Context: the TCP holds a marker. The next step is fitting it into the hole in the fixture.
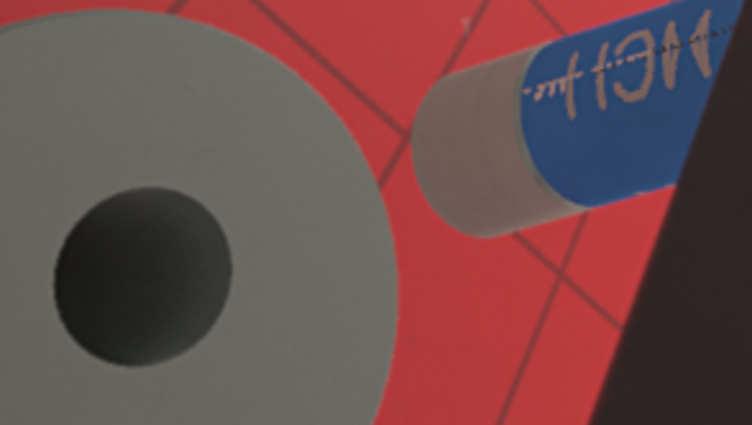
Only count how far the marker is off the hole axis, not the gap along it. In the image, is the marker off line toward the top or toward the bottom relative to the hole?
Toward the top

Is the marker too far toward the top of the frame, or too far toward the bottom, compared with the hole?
Too far toward the top

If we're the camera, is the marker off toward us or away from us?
away from us

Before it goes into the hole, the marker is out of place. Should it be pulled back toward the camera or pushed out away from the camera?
Pulled back

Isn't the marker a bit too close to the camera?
No
